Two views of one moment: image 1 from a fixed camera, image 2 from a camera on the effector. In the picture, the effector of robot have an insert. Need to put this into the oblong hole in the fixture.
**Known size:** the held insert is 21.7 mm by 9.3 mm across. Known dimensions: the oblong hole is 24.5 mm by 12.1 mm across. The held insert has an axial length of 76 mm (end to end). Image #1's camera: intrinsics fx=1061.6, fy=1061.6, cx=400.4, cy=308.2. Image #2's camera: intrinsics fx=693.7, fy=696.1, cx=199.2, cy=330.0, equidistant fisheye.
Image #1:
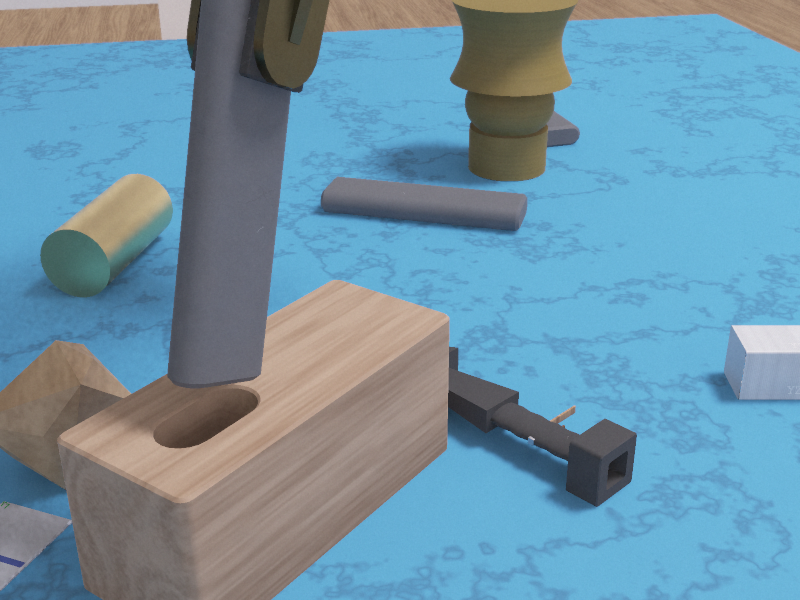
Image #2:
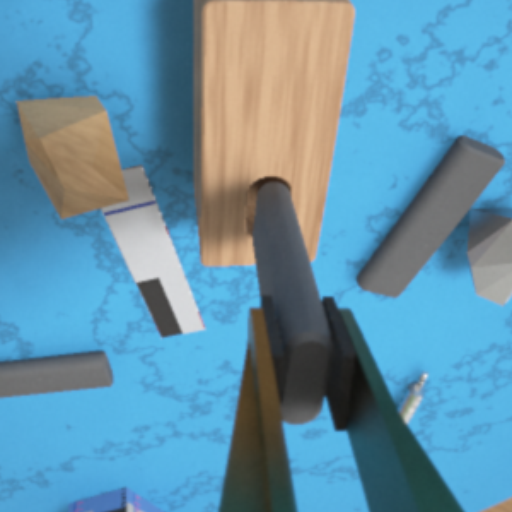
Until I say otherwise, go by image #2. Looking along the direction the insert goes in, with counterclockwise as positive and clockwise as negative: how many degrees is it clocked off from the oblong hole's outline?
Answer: -4°

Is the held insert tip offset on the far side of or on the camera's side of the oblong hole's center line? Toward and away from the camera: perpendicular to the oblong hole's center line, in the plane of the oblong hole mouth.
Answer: Camera's side

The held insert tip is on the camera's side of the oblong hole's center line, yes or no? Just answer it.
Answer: Yes

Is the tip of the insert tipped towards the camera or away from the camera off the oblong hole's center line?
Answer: Away

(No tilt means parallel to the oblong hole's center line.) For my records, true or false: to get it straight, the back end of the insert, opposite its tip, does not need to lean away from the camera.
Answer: False

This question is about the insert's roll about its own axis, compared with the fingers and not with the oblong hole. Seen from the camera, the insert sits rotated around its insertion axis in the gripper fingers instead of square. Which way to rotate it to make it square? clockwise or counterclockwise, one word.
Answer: counterclockwise

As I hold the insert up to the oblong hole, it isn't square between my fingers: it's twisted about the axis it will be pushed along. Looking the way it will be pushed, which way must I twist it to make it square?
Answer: Counterclockwise

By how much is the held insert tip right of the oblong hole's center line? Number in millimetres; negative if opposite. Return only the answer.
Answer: +0.5
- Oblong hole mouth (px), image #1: (206,415)
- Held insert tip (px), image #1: (214,380)
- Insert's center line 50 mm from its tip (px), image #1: (239,129)
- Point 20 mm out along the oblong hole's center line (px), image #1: (197,327)
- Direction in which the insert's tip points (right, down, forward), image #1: [-0.13, 0.98, 0.17]
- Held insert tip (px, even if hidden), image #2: (270,216)
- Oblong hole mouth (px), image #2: (267,210)
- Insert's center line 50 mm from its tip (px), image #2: (290,310)
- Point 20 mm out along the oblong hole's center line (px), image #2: (277,259)
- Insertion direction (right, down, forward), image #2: [-0.06, -0.78, 0.62]
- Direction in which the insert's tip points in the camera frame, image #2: [0.01, -0.54, 0.84]
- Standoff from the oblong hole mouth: 6.5 mm
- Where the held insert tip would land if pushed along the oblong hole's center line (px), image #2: (267,201)
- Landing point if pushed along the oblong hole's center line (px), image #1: (217,407)
